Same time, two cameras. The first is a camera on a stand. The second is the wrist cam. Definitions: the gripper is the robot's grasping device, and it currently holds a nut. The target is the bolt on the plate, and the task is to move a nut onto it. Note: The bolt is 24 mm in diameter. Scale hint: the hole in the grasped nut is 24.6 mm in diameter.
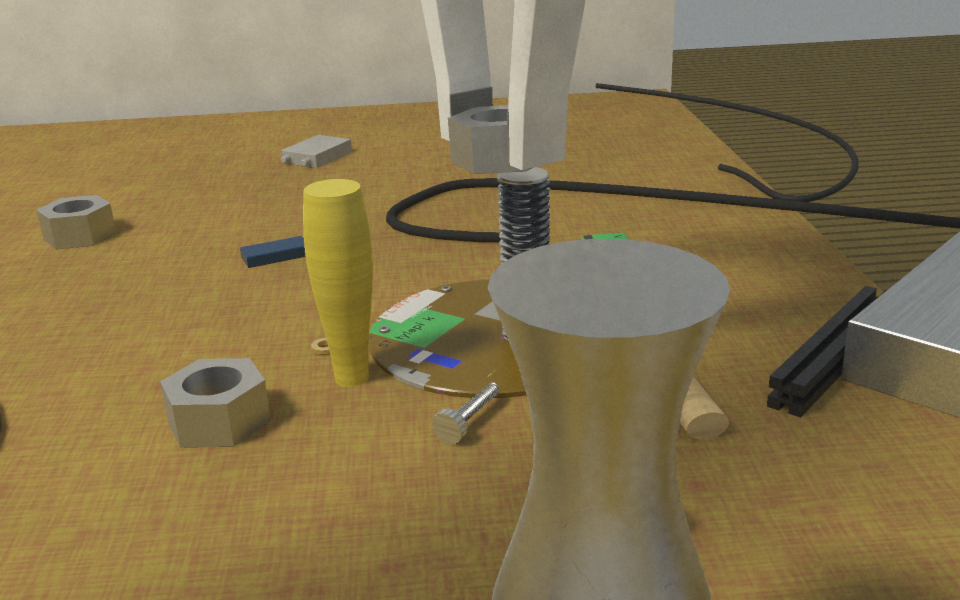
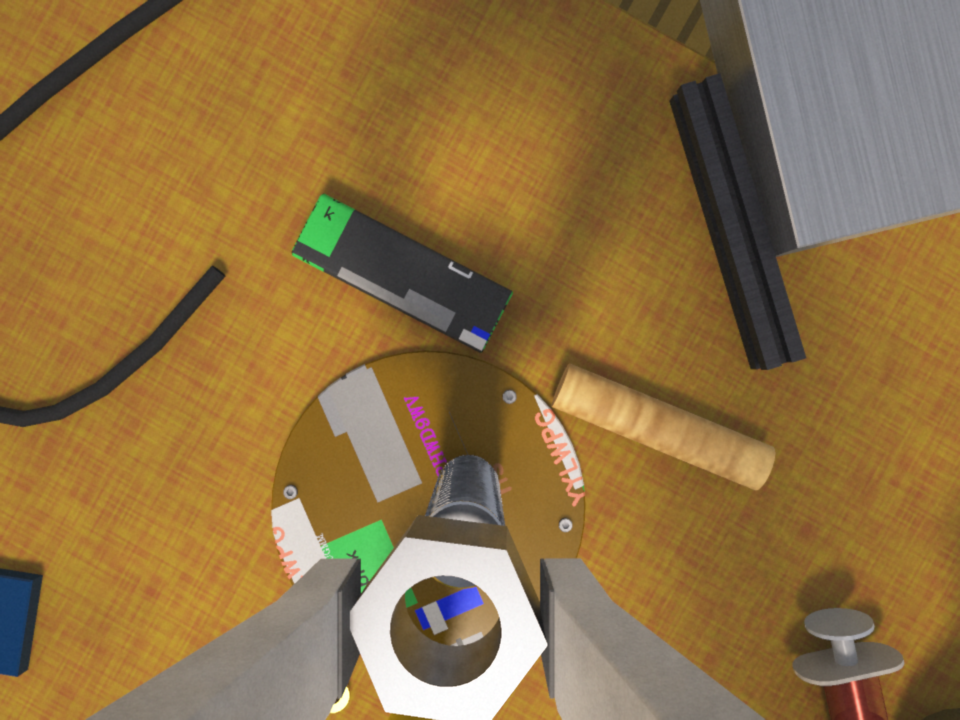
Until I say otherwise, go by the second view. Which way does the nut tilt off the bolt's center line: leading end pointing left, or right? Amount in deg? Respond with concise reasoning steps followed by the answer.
Leading end at [453, 596]
20 mm back along its center line: [445, 630]
If it were straight, that would be at [450, 630]
The difference has a component of 4.4 px left
At about 4.59 px/mm, that's 4.4 / 4.59 = 1.0 mm
Its rear end leans asin(1.0 / 20) = 3° that way, so its leading end points right
=> 3° right
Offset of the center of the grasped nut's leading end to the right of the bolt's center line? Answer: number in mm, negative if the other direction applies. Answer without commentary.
-0.9
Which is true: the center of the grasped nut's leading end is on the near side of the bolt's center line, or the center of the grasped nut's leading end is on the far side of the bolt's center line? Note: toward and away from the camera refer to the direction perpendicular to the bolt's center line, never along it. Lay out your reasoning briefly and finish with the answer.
The second view: leading end at [453, 596], bolt at [462, 545]
The first view: leading end at [501, 161], bolt at [523, 173]
Let g be the gap along the axis, d the offset away from the second view's camera, and s the offset to the right in the second view
s ≈ -0.9 mm
In the second view it looks 12.3 mm out along the axis: 0.28 g + 0.96 d + 0.01 s = 12.3
In the first view it looks 5.8 mm out along the axis: 0.95 g - 0.15 d - 0.27 s = 5.8
Solving: g = 7.5 mm, d = 10.6 mm
=> Far side
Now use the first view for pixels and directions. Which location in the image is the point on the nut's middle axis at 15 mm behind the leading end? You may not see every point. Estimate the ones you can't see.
[499, 127]
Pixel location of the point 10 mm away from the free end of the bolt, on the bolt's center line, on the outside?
[523, 152]
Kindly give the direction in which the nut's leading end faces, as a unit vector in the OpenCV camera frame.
[0.06, 0.92, 0.39]
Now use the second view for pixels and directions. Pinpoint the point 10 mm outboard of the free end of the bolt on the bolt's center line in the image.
[461, 557]
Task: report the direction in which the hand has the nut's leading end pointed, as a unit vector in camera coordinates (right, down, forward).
[0.05, -0.01, 1.00]
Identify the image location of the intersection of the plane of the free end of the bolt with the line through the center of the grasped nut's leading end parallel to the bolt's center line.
[455, 585]
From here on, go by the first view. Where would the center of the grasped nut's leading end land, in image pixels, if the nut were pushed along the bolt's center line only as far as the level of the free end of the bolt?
[501, 177]
